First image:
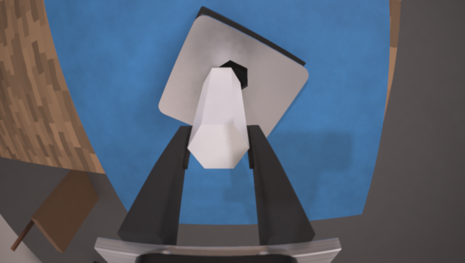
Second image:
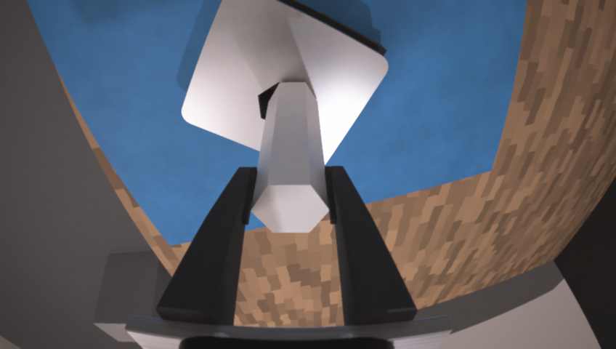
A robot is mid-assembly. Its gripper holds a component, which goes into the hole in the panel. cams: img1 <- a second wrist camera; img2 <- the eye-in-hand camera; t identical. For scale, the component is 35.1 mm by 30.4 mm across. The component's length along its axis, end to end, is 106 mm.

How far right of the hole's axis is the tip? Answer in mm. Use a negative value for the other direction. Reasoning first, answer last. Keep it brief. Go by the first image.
Tip at (221, 82), hole at (231, 78)
Gap along the axis ≈ 2.2 mm
Pushed straight in, it lands at (221, 82)
Its miss has a component of 9.1 px left
Scale that way ≈ 1.04 px/mm
Offset = 9.1 / 1.04 = 8.8 mm
Answer: -8.8
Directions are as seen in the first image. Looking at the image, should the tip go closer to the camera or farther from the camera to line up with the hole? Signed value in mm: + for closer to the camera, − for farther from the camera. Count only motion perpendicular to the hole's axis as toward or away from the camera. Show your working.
The first image: tip at (221, 82), hole at (231, 78)
The second image: tip at (293, 101), hole at (281, 105)
Let g be the gap along the axis, d the offset away from the first image's camera, and s the offset to the right in the first image
s ≈ -8.7 mm
In the first image it looks 4.0 mm out along the axis: 0.36 g + 0.93 d + 0.05 s = 4.0
In the second image it looks -3.7 mm out along the axis: 0.43 g - 0.9 d + 0.12 s = -3.7
Solving: g = 2.1 mm, d = 4.0 mm
Answer: 4.0
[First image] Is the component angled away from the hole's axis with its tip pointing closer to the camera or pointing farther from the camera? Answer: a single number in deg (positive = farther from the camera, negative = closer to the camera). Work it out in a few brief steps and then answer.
Tip at (221, 82)
50 mm back along its center line: (220, 105)
If it were straight, that would be at (220, 107)
The difference has a component of 2.2 px closer to the camera
At about 1.15 px/mm, that's 2.2 / 1.15 = 1.9 mm
Its rear end leans asin(1.9 / 50) = 2° that way, so its tip points farther from the camera
Answer: 2
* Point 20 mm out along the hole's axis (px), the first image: (231, 86)
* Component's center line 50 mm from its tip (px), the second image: (291, 140)
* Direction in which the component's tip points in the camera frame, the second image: [-0.03, -0.64, 0.77]
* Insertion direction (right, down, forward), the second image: [-0.02, -0.61, 0.79]
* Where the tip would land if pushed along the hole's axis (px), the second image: (293, 100)
